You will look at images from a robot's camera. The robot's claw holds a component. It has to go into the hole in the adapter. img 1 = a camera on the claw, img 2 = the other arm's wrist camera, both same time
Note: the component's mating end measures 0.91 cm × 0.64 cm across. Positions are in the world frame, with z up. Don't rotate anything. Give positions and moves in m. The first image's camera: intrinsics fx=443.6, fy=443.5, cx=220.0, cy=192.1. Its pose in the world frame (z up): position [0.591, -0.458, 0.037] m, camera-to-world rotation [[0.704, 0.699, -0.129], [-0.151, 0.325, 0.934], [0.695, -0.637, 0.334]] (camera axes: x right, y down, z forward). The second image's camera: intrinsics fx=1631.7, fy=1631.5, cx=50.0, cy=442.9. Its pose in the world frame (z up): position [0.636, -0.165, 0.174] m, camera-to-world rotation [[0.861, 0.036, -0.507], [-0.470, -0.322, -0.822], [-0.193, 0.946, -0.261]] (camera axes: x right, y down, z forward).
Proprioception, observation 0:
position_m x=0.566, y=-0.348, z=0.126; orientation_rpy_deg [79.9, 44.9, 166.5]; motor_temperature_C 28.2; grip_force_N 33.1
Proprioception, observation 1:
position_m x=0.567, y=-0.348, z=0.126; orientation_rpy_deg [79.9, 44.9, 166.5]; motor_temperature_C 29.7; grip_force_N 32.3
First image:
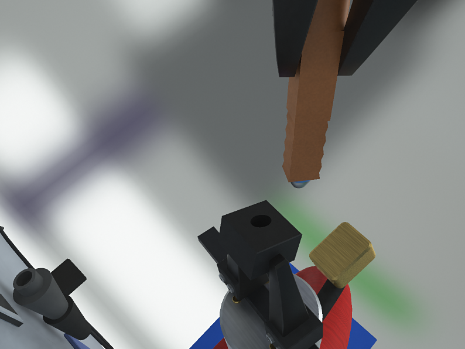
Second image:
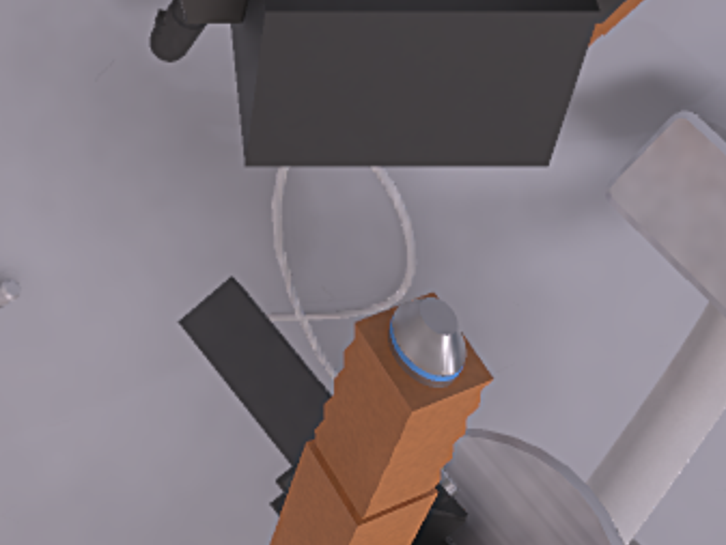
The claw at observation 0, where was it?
x=0.566, y=-0.348, z=0.126

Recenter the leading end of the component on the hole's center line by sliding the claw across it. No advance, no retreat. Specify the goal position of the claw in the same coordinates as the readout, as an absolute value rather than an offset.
x=0.556, y=-0.344, z=0.124
